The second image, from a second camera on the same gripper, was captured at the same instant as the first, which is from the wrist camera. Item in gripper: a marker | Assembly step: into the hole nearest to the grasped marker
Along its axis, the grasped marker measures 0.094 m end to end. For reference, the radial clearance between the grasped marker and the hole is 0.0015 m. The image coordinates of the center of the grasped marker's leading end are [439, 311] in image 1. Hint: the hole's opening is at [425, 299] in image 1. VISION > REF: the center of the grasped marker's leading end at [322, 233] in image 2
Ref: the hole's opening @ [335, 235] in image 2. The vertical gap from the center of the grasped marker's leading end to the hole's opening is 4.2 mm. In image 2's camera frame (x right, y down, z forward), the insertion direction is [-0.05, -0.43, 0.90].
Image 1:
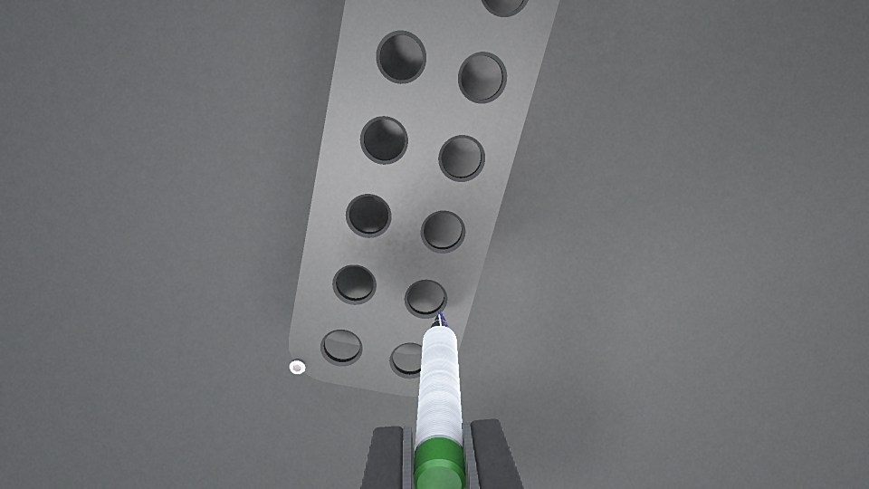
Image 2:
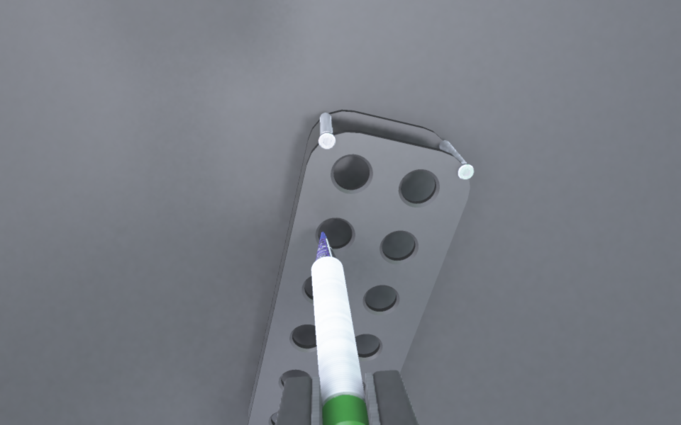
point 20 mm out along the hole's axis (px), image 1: [427, 323]
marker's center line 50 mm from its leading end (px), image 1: [439, 378]
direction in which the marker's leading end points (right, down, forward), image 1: [0.01, -0.27, 0.96]
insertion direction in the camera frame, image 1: [-0.04, -0.33, 0.94]
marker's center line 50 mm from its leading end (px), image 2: [332, 315]
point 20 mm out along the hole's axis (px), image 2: [337, 260]
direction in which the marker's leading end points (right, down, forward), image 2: [-0.10, -0.49, 0.87]
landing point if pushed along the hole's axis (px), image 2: [322, 228]
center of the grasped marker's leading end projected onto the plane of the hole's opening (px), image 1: [439, 307]
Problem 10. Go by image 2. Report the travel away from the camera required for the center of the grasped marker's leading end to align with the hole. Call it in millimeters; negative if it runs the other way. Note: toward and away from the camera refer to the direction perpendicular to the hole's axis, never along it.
+3.7
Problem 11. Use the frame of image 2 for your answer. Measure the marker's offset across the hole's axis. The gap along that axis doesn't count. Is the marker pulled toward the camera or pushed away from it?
pulled
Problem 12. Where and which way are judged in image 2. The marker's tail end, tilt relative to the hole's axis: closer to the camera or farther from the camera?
farther
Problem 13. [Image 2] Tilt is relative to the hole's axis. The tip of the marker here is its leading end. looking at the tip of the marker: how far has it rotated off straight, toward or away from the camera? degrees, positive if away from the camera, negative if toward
-3.8°
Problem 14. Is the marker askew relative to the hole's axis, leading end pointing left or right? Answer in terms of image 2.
left
